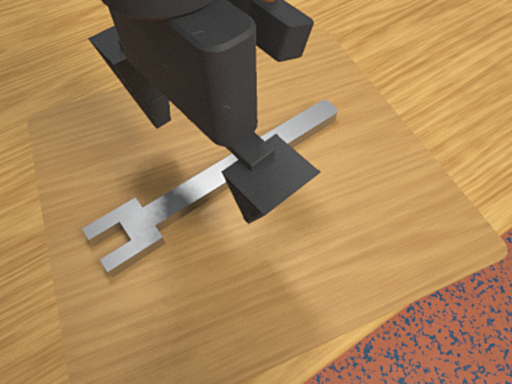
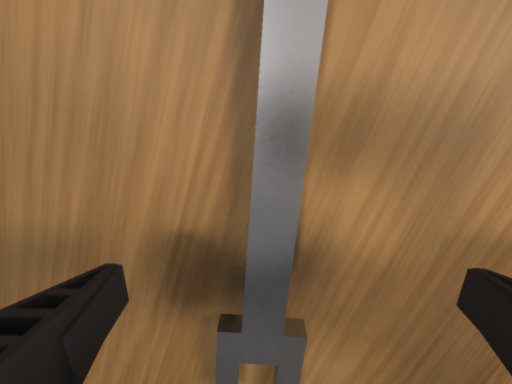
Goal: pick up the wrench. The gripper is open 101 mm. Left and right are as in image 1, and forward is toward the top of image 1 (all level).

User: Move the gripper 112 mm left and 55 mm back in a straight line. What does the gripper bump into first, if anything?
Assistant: Nothing
